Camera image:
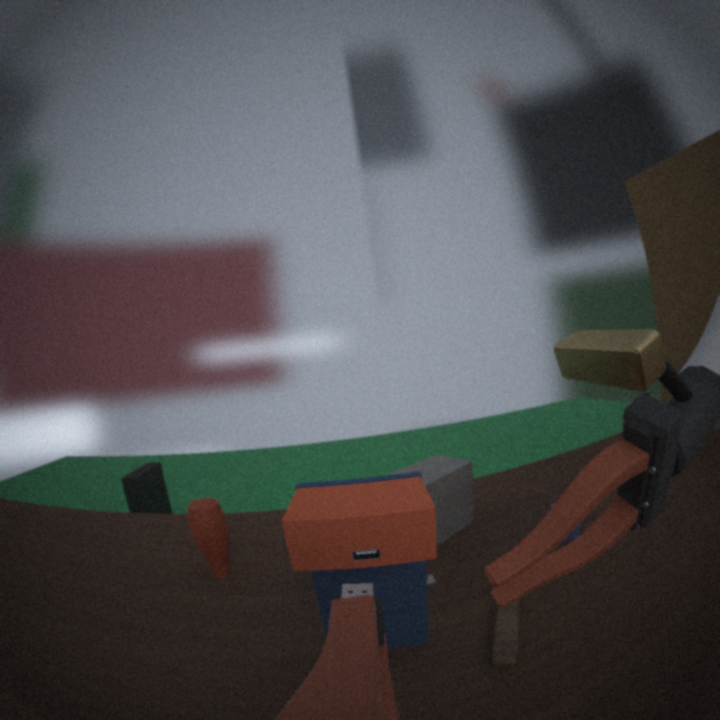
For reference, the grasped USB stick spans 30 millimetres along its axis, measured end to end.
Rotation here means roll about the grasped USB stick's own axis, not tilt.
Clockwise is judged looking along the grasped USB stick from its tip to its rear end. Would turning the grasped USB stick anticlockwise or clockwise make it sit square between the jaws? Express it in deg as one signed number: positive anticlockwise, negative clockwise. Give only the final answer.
-11
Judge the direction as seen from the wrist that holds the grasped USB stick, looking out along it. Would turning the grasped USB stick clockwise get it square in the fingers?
No
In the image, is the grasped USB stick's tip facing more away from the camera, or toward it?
Away
